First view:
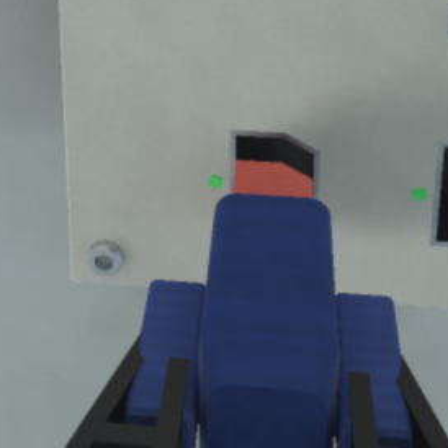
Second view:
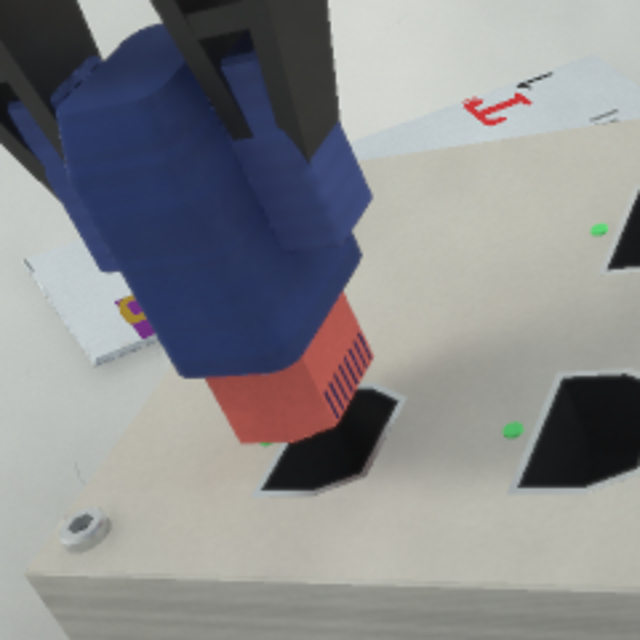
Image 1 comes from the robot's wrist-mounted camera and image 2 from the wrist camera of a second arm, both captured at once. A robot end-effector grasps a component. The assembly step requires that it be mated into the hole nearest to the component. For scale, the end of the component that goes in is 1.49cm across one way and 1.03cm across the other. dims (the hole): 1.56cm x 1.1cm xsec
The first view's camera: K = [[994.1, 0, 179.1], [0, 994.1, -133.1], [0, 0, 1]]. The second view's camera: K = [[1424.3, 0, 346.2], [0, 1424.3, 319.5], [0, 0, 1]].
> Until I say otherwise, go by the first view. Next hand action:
It's lined up and straight, so guide it straight in.
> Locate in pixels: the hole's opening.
(273, 184)
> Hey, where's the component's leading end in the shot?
(272, 208)
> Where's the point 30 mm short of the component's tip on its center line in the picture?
(267, 381)
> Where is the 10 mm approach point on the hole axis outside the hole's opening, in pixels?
(272, 230)
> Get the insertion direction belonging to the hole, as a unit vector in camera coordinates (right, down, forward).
[0.11, -0.30, 0.95]
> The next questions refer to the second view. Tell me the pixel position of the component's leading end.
(313, 394)
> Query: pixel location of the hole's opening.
(334, 437)
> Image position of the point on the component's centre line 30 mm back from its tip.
(186, 145)
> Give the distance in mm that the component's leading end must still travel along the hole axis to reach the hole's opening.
6 mm
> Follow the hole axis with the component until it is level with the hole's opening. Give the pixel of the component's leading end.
(334, 436)
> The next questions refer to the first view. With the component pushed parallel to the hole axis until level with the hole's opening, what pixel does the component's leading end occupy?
(273, 182)
